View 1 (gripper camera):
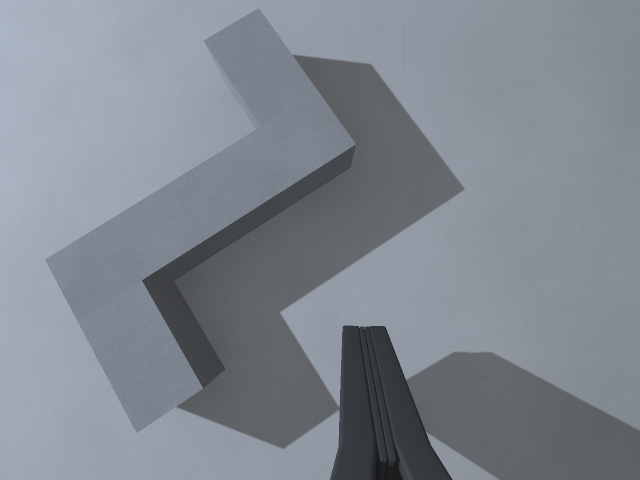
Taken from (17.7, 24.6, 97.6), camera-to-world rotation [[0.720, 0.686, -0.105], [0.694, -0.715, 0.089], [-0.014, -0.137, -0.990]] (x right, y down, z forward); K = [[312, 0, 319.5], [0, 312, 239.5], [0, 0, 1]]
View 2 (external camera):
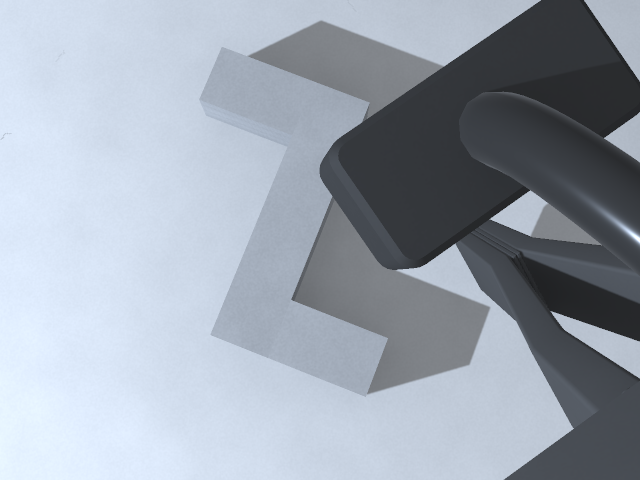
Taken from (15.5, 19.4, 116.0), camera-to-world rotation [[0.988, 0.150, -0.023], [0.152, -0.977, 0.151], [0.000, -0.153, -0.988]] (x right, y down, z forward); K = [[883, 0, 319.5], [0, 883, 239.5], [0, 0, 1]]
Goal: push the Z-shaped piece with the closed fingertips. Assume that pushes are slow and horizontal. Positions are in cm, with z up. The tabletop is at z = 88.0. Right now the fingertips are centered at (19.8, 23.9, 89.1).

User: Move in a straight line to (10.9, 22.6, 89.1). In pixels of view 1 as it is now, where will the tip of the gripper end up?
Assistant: (103, 170)

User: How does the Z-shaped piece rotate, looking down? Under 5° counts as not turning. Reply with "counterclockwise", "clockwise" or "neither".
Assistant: clockwise

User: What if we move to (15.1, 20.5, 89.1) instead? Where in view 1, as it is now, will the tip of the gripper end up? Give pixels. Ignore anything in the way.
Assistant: (148, 326)
